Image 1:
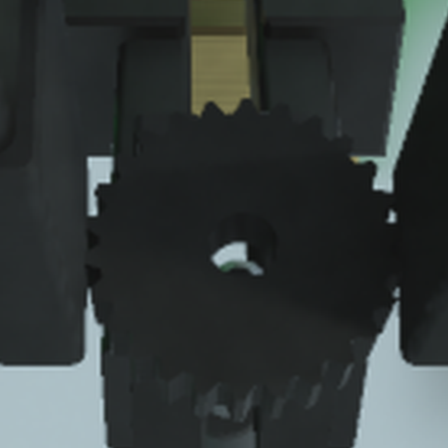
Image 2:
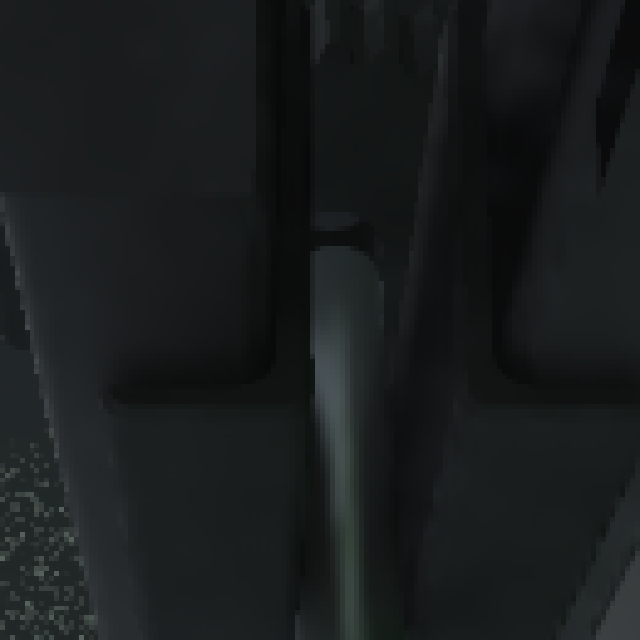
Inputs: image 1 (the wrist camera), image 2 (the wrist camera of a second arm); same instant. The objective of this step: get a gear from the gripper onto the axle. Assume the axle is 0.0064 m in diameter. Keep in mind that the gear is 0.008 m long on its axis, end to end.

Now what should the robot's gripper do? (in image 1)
It's lined up and straight, so slide it straight on.
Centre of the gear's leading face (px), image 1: (240, 274)
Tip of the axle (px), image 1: (239, 282)
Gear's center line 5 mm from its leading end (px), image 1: (242, 255)
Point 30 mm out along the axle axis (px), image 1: (254, 156)
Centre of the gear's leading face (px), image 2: (333, 252)
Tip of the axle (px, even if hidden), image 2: (334, 273)
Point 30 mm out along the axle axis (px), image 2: (324, 57)
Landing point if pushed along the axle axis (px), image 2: (334, 274)
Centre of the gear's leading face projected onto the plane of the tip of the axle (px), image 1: (239, 283)

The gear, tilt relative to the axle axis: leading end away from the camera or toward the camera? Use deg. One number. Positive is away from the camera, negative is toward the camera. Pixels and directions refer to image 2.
0

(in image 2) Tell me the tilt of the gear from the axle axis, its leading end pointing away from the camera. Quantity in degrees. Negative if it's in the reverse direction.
0
